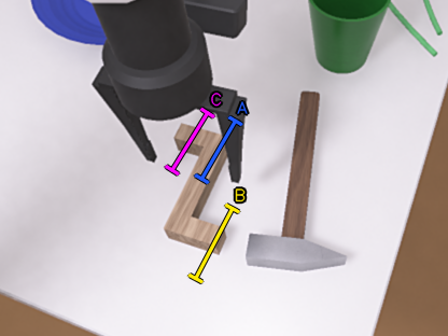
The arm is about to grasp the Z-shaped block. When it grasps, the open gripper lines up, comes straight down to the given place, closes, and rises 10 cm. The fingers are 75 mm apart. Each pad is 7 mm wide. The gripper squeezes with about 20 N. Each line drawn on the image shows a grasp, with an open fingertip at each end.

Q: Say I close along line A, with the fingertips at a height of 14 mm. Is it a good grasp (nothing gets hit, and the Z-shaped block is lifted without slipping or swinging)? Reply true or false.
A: false
